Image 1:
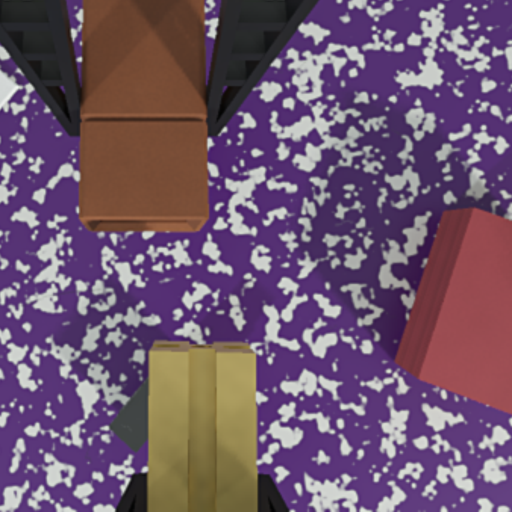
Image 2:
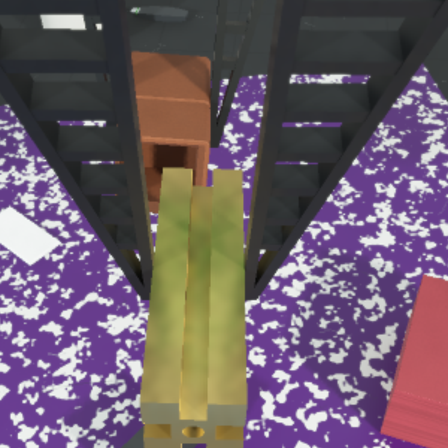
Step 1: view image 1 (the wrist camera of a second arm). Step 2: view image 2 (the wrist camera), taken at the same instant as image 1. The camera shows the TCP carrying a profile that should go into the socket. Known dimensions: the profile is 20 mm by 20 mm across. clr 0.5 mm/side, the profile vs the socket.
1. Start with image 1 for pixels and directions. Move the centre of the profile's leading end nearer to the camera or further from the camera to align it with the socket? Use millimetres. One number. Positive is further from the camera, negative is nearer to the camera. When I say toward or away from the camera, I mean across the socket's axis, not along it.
12.4
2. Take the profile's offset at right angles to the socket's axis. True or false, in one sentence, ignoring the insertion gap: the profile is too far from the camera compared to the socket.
False, it is not too far from the camera.
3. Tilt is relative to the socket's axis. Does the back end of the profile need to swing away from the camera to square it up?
No
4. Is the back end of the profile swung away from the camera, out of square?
Yes
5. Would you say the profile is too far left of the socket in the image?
No
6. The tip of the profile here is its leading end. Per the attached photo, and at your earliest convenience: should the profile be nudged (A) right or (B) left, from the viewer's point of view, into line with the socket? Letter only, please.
B
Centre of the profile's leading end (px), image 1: (201, 346)
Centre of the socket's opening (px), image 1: (143, 225)
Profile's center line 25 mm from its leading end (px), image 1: (201, 477)
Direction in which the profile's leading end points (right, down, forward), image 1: [0.01, -0.99, 0.16]
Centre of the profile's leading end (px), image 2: (202, 199)
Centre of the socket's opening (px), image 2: (161, 178)
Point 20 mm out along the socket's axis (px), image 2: (157, 220)
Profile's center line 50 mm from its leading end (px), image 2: (196, 350)
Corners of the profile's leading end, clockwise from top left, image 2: (162, 167), (242, 169), (238, 228), (165, 227)
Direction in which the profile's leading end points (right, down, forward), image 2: [0.03, -0.75, 0.66]
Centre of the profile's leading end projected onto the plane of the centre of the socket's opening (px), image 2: (203, 144)
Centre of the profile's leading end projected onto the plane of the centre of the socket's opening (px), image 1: (199, 219)
